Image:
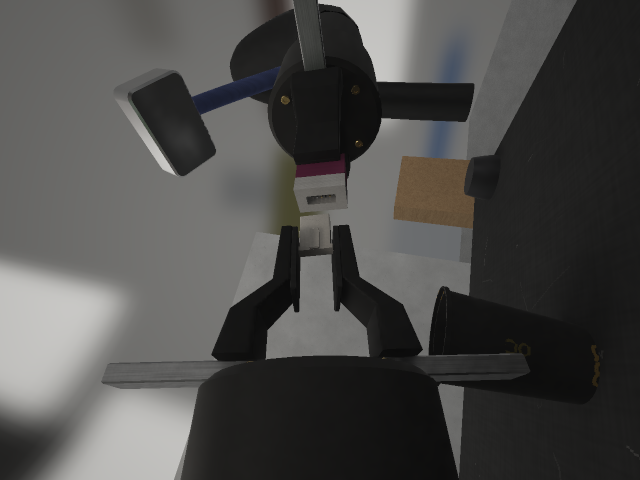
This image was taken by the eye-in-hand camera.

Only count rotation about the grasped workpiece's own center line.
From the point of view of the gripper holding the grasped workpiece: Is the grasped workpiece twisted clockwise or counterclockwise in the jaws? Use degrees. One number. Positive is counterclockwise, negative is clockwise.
8
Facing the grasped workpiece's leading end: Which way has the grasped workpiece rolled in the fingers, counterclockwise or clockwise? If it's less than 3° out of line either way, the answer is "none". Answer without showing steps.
clockwise
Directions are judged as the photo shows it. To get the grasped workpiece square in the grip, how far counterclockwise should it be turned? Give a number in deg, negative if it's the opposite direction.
-8
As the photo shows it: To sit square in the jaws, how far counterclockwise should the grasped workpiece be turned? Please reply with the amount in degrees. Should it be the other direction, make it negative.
-8
